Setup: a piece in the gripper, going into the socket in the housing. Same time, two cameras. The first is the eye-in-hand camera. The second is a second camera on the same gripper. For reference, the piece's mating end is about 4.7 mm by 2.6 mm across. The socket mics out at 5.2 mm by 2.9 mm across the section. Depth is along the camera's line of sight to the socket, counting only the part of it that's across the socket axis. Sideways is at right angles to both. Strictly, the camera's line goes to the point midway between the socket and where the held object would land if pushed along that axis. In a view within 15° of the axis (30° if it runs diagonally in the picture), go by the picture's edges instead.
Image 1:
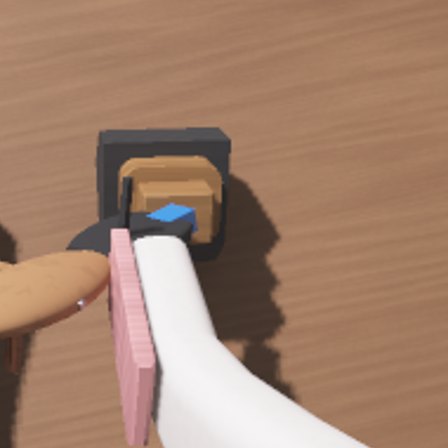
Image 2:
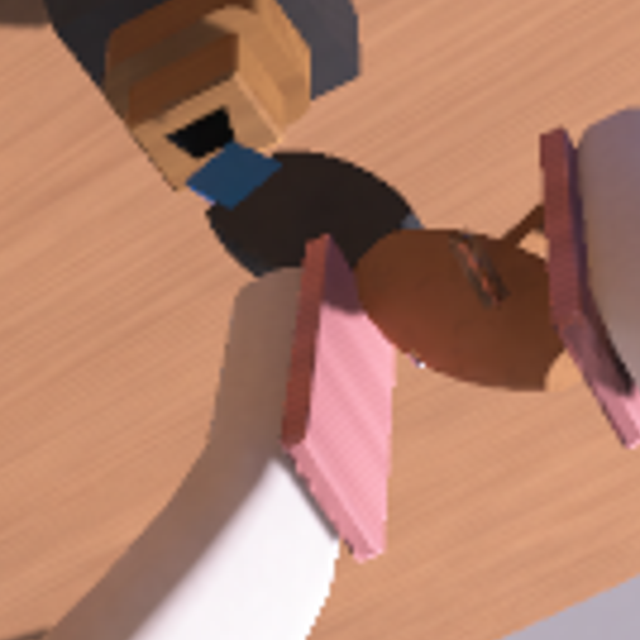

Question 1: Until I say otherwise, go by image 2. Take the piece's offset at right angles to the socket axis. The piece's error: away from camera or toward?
Away from the camera.

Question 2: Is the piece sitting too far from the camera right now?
Yes

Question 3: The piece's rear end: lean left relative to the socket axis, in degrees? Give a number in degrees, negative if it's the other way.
-29.3

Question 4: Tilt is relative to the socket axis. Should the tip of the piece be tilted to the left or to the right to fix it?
The tip should be tilted to the right.

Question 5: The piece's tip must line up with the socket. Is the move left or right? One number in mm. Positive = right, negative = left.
-0.9

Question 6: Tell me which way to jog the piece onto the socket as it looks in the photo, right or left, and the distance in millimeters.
Left, 0.9 millimeters

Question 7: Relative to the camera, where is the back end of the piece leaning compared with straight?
Toward the camera

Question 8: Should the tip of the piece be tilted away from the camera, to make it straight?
No

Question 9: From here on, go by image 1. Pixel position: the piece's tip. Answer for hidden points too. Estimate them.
(182, 216)

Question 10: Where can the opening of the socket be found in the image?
(178, 219)

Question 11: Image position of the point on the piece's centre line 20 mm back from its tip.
(99, 259)

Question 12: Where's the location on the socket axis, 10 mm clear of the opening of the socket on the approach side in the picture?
(192, 245)

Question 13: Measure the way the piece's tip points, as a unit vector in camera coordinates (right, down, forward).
[0.56, -0.31, 0.77]

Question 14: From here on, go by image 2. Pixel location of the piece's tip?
(215, 174)

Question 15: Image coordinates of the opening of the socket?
(205, 135)

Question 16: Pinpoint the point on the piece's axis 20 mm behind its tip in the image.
(370, 253)

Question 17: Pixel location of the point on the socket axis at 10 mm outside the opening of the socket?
(201, 218)

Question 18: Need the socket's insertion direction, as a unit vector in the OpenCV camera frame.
[-0.02, -0.54, 0.84]

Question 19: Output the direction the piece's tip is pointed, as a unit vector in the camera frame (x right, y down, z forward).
[-0.53, -0.22, 0.82]

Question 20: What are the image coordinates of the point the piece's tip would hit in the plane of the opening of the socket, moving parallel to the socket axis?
(216, 149)

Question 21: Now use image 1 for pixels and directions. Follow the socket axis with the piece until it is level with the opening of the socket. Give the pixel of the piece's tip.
(178, 208)

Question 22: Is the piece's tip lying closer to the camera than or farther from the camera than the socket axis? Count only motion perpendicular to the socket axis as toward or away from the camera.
closer
